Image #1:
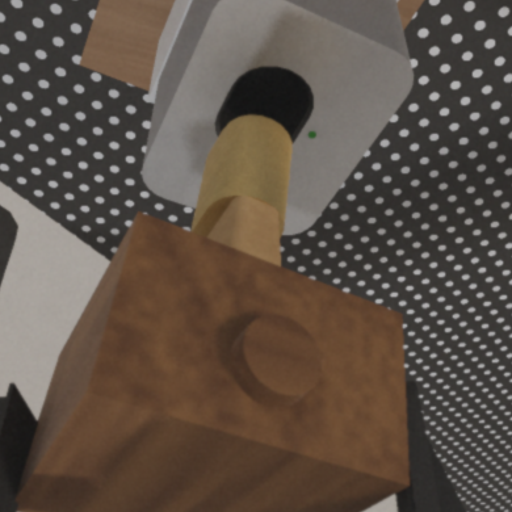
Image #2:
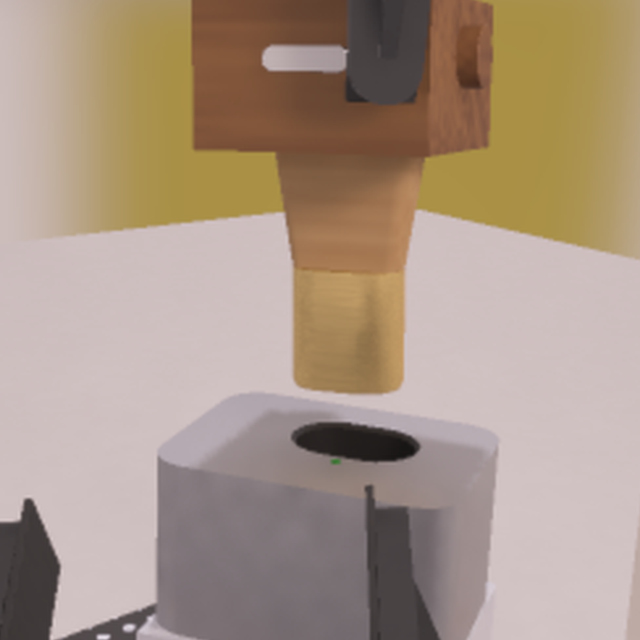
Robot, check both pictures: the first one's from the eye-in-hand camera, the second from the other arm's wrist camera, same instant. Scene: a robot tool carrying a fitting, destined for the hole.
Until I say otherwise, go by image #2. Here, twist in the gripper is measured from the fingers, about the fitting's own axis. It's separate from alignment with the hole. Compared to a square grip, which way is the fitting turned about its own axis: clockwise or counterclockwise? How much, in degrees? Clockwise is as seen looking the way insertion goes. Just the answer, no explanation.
Clockwise, 30°
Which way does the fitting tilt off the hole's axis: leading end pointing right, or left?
Right
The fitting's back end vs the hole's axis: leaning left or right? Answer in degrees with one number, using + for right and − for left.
-2
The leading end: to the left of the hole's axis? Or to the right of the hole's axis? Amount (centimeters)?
Left, 0.2 cm
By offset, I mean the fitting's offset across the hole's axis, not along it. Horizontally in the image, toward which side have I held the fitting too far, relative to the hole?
The left.
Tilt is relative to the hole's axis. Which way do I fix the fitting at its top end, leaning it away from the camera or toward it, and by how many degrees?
Toward the camera, 5°
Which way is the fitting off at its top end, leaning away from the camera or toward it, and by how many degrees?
Away from the camera, 5°
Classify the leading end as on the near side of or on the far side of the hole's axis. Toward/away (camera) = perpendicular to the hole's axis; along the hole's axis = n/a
Far side
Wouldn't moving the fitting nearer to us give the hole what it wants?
Yes
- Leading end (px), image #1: [248, 152]
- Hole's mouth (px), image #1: [263, 115]
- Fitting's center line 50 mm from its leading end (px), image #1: [219, 338]
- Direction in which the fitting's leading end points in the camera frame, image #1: [0.05, -0.76, 0.65]
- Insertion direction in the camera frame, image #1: [-0.03, -0.74, 0.67]
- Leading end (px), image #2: [347, 384]
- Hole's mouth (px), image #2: [355, 441]
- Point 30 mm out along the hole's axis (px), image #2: [363, 303]
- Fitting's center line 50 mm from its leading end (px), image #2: [349, 145]
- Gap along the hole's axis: 1.1 cm
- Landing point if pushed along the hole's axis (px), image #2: [345, 435]
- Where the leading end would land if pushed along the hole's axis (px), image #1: [249, 121]
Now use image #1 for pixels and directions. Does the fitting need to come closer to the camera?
Yes.
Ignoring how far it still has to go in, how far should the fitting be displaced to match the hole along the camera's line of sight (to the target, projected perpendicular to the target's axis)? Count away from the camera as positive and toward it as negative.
-2 mm
